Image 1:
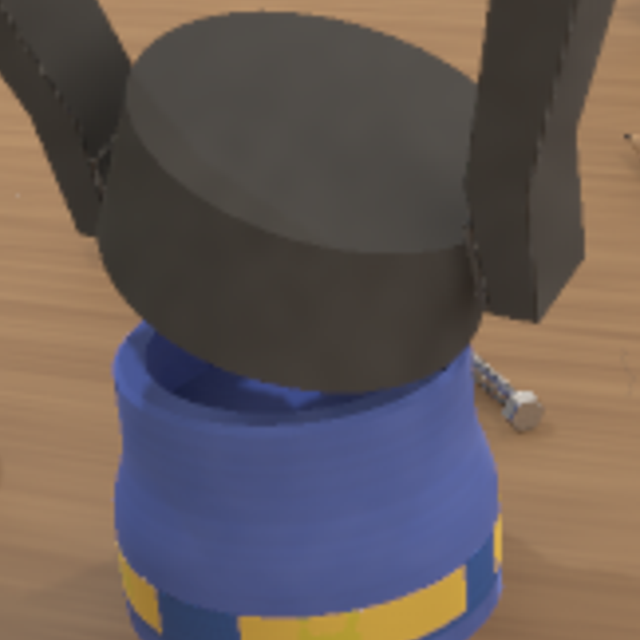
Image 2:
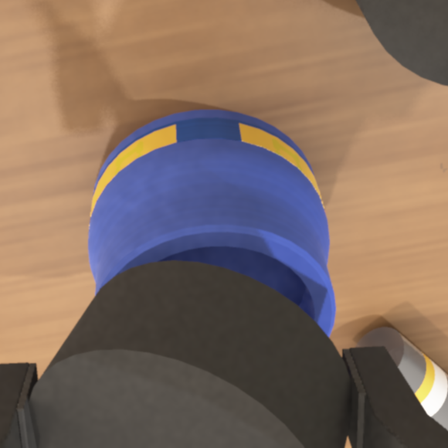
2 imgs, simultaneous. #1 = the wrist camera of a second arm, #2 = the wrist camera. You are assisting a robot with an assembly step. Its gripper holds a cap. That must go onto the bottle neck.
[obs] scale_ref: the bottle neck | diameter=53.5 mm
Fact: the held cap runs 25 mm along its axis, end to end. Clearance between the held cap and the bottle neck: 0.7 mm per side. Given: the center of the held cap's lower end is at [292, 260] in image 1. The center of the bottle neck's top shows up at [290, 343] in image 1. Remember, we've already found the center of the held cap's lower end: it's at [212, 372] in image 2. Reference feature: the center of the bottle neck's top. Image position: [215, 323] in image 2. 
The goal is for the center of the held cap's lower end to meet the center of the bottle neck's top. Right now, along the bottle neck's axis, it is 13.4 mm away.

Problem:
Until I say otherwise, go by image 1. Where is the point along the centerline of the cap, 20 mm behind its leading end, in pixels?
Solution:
[322, 150]
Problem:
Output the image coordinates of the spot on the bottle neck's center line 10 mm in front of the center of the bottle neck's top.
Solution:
[284, 282]
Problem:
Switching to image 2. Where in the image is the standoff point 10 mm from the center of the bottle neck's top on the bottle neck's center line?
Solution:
[217, 358]
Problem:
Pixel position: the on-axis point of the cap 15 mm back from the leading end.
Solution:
[187, 429]
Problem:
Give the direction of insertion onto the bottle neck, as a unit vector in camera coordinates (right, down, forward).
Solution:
[-0.03, -0.55, 0.84]
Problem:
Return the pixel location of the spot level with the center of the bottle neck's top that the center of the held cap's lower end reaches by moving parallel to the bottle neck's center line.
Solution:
[208, 325]
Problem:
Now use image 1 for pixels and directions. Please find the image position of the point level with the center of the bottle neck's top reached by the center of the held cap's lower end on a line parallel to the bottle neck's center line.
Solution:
[300, 343]
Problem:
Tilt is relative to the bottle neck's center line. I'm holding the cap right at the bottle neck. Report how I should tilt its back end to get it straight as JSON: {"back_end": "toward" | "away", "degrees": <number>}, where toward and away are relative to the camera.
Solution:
{"back_end": "away", "degrees": 14}
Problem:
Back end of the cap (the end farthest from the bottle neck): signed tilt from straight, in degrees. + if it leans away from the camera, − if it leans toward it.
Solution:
-14°
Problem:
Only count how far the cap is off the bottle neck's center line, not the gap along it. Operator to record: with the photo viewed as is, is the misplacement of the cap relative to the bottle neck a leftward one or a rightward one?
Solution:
Rightward
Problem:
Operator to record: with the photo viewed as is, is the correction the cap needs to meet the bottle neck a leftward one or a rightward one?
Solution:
Leftward
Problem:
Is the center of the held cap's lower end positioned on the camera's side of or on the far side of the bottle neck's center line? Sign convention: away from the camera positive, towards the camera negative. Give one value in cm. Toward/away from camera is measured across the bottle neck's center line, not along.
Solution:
-0.04
